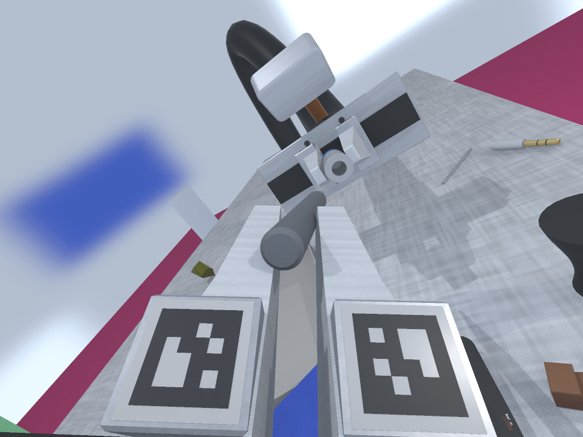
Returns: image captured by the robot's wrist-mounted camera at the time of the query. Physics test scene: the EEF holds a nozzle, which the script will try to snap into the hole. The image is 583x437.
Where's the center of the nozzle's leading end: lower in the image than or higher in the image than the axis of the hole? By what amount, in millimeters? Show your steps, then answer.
Tip at (322, 192), hole at (339, 168)
Gap along the axis ≈ 17.6 mm
Pushed straight in, it lands at (321, 186)
Its miss has a component of 18.3 px toward the bottom of the picture
Scale that way ≈ 1.6 px/mm
Offset = 18.3 / 1.6 = 11.4 mm
Answer: 11.4 mm lower
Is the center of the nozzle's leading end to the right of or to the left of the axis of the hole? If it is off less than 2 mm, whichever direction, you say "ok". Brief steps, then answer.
Tip at (322, 192), hole at (339, 168)
Gap along the axis ≈ 17.6 mm
Pushed straight in, it lands at (321, 186)
Its miss has a component of 16.7 px to the left
Scale that way ≈ 1.61 px/mm
Offset = 16.7 / 1.61 = 10.4 mm
Answer: Left
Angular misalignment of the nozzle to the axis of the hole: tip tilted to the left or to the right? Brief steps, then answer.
Tip at (322, 192)
50 mm back along its center line: (313, 205)
If it were straight, that would be at (326, 218)
The difference has a component of 13.4 px to the left
At about 2.51 px/mm, that's 13.4 / 2.51 = 5.3 mm
Its tail end leans asin(5.3 / 50) = 6° that way, so its tip points to the right
Answer: Right
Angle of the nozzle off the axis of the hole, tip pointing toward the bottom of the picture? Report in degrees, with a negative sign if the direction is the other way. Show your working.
Tip at (322, 192)
50 mm back along its center line: (313, 205)
If it were straight, that would be at (326, 218)
The difference has a component of 12.3 px toward the top of the picture
At about 2.41 px/mm, that's 12.3 / 2.41 = 5.1 mm
Its tail end leans asin(5.1 / 50) = 6° that way, so its tip points toward the bottom of the picture
Answer: 6
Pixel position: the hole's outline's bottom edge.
(338, 175)
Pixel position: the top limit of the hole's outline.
(339, 160)
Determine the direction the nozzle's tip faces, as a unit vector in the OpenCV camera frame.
[0.18, -0.19, 0.96]
